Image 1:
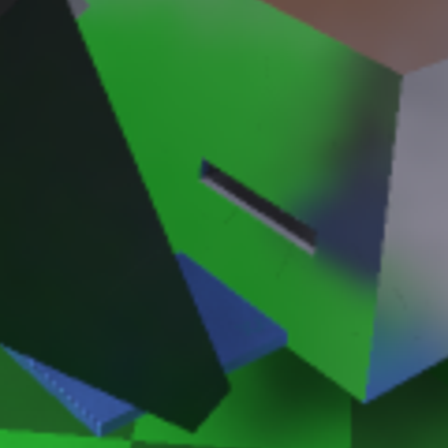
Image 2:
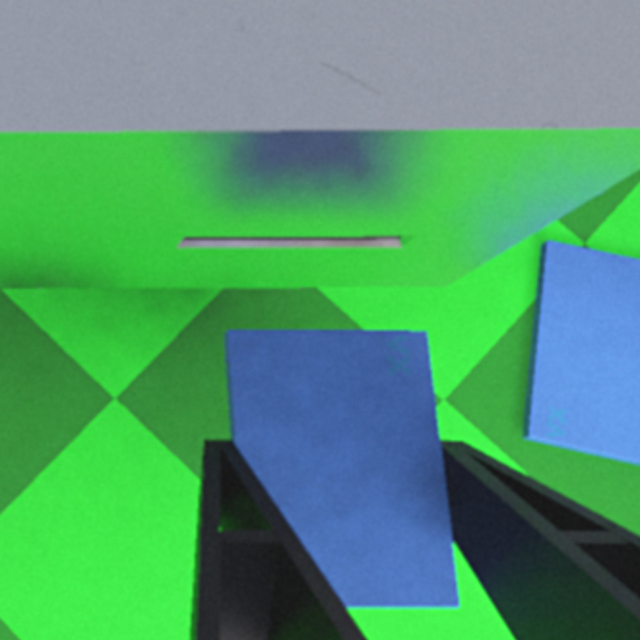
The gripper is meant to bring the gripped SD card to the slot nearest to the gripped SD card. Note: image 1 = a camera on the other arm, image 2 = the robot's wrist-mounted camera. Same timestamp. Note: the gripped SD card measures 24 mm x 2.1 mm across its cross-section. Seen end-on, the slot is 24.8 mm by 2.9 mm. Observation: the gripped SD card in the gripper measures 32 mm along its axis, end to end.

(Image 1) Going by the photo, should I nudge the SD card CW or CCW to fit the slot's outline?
Nudge it 2° CCW.
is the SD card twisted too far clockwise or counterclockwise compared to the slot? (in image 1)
clockwise
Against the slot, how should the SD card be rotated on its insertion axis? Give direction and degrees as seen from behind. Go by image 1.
Anticlockwise 2°
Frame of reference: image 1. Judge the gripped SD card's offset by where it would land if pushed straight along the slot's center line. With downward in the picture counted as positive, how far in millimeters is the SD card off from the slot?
+10.9 mm
